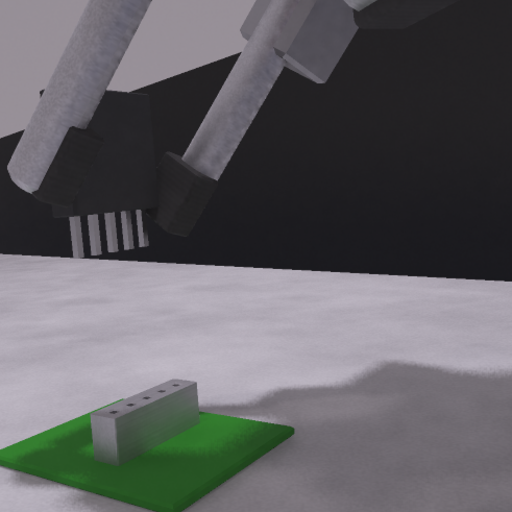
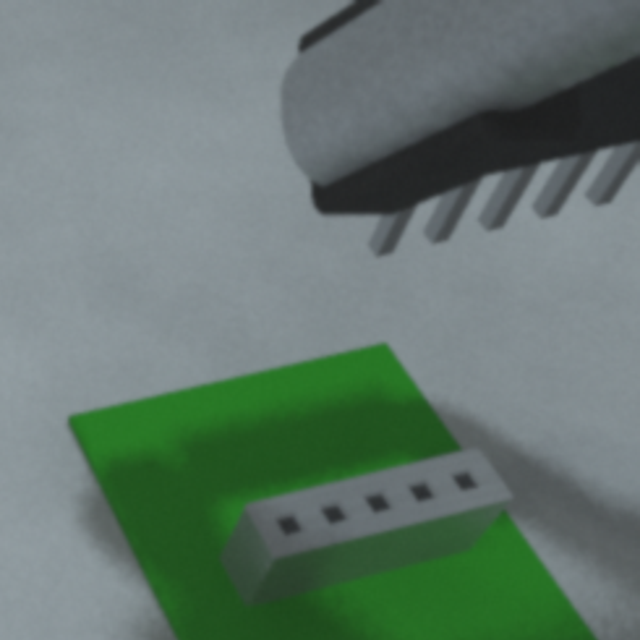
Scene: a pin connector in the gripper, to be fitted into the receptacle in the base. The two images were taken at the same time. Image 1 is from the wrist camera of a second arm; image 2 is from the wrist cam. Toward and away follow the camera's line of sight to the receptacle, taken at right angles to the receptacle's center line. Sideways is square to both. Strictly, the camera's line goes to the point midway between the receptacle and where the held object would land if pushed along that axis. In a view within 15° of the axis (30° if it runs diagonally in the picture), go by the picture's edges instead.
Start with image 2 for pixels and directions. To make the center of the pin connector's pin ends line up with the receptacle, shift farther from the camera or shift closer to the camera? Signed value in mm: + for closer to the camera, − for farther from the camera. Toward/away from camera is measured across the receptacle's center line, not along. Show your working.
Image 2: tip at (489, 223), receptacle at (379, 501)
Image 1: tip at (113, 251), receptacle at (146, 396)
Let g be the gap along the axis, d the offset away from image 2's camera, and s the offset to the right in image 2
s ≈ -4.8 mm
In image 2 it looks 24.0 mm out along the axis: 0.68 g + 0.73 d + 0.02 s = 24.0
In image 1 it looks 31.3 mm out along the axis: 0.96 g + 0.28 d - 0.02 s = 31.3
Solving: g = 31.4 mm, d = 3.7 mm
=> +3.7
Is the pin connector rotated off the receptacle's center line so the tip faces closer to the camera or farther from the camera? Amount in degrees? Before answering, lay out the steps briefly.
Tip at (489, 223)
10 mm back along its center line: (549, 121)
If it were straight, that would be at (551, 120)
The difference has a component of 0.8 px closer to the camera
At about 8.2 px/mm, that's 0.8 / 8.2 = 0.1 mm
Its back end leans asin(0.1 / 10) = 1° that way, so its tip points farther from the camera
=> 1 deg farther
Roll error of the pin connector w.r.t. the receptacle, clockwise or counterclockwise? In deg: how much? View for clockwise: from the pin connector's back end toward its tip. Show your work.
Across its tip, its midline runs from (485, 217) to (494, 229)
Matched to the receptacle, that would run from (485, 217) to (494, 229)
So it's rolled about 0°
=> 0 deg
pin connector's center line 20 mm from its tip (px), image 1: (104, 159)
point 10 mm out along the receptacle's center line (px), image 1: (142, 351)
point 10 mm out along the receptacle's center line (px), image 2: (419, 440)
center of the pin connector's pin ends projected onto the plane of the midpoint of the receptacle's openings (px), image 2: (350, 458)
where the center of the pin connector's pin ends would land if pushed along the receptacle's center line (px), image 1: (125, 393)
